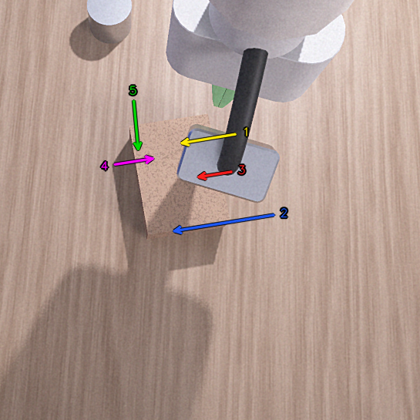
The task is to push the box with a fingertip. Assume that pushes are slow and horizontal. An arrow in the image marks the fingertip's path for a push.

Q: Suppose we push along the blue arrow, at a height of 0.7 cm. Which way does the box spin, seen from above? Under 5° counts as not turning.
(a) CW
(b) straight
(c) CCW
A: a

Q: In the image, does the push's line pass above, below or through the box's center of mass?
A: Below it

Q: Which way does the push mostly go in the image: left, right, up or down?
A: left
